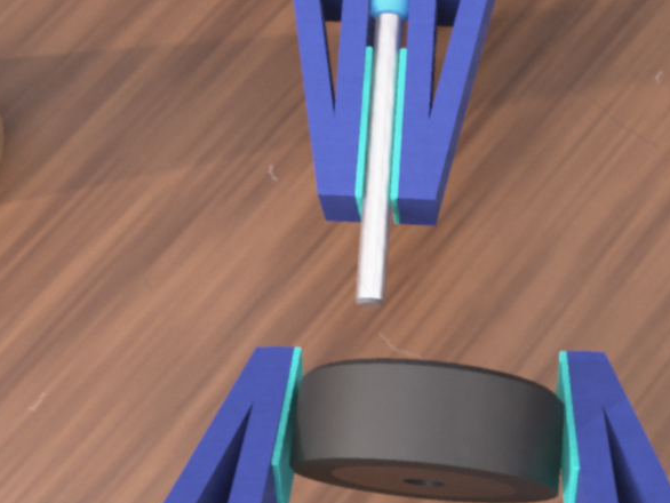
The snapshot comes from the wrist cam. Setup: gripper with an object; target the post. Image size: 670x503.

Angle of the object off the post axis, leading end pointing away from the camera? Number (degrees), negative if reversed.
1
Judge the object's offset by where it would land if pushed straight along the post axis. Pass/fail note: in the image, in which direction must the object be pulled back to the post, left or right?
Left
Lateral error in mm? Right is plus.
8 mm
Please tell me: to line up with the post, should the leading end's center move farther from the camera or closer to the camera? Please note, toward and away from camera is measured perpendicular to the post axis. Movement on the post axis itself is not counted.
Farther
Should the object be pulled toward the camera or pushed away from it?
pushed
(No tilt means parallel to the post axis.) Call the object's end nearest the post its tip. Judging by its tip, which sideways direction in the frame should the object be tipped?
Left
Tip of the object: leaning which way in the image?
Right
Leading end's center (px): [433, 390]
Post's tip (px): [370, 305]
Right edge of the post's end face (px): [381, 306]
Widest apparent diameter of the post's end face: 22 px
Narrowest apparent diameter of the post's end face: 6 px
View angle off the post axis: 74°
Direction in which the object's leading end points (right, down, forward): [0.10, -0.96, 0.25]
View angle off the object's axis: 78°
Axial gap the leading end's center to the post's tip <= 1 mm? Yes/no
No
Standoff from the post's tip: 10 mm
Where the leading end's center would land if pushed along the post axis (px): [437, 303]
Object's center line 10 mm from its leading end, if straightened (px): [428, 481]
